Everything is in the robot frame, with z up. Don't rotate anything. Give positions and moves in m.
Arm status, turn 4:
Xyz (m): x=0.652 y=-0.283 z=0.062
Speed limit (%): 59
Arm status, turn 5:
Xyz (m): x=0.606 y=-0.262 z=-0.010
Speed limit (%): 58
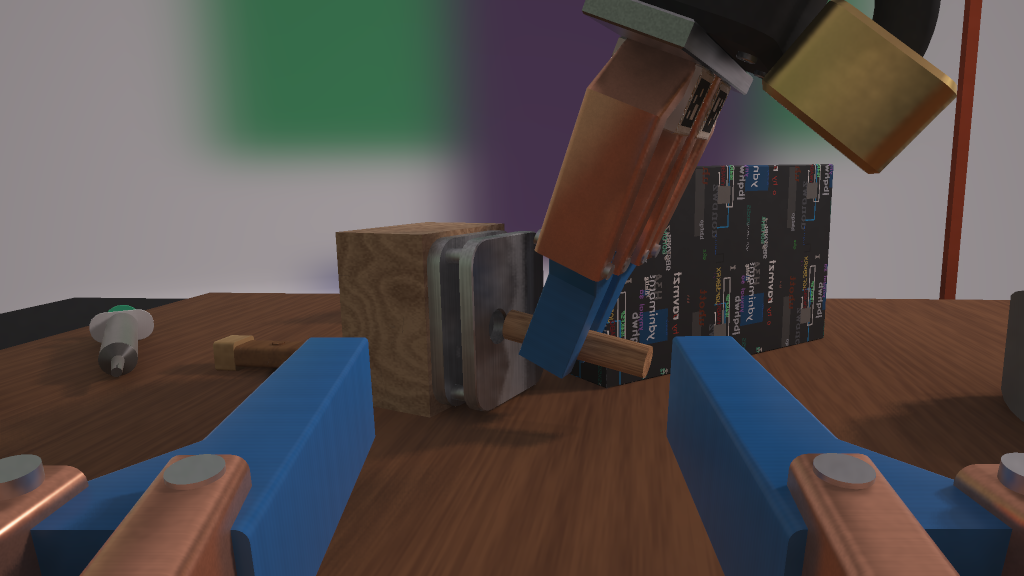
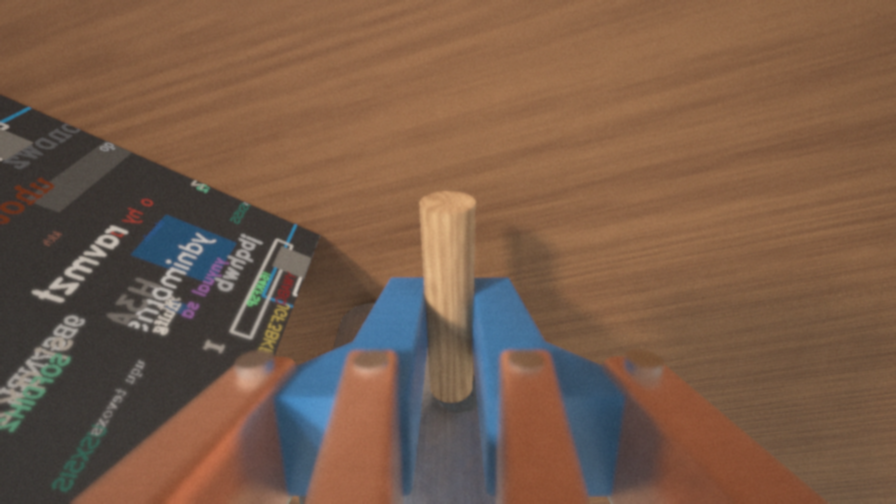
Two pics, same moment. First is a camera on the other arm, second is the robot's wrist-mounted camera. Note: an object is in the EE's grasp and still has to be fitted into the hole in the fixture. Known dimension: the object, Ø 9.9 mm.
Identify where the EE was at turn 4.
x=0.652 y=-0.283 z=0.062
